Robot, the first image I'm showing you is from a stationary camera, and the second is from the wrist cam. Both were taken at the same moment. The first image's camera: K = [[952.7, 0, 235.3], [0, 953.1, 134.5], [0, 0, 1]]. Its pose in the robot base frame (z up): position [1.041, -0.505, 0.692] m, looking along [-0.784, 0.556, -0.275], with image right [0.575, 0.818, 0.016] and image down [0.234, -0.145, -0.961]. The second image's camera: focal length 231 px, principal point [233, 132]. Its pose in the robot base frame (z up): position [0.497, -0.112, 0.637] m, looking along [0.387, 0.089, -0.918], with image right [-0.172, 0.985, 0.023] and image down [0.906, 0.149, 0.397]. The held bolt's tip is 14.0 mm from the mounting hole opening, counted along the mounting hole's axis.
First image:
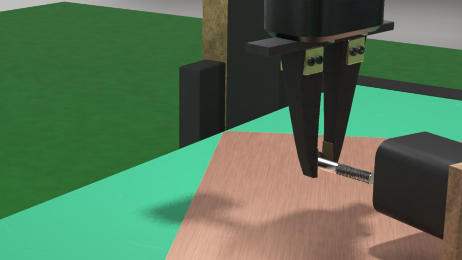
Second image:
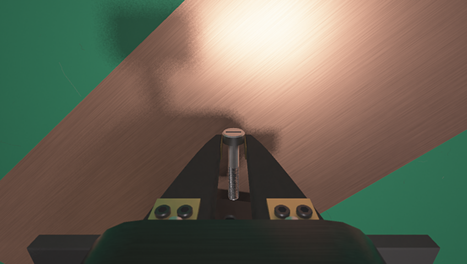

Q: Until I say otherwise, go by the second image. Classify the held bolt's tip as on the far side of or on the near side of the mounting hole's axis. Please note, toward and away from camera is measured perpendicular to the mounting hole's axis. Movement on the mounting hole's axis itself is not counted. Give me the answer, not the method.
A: Far side
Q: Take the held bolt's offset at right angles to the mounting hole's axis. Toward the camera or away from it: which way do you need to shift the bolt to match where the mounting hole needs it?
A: Toward
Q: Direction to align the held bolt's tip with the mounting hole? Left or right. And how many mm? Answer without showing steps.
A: Right, 1.7 mm
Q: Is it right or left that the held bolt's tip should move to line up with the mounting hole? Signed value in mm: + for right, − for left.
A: +1.7
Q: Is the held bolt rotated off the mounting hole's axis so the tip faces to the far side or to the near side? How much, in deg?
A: Far side, 2 deg
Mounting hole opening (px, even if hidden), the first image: [388, 170]
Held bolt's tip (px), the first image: [372, 179]
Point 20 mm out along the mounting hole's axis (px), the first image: [367, 162]
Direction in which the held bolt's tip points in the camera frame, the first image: [0.71, 0.21, -0.68]
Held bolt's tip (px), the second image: [233, 197]
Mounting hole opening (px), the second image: [230, 220]
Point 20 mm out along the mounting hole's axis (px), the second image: [235, 199]
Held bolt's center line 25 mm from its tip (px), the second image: [233, 169]
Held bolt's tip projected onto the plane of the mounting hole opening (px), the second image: [230, 211]
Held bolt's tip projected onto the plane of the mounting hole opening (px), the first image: [387, 185]
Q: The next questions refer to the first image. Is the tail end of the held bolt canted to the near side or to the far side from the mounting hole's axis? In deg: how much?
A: Near side, 9 deg
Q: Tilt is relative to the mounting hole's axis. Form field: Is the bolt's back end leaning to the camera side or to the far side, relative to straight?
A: The back end leans 9° to the camera side.
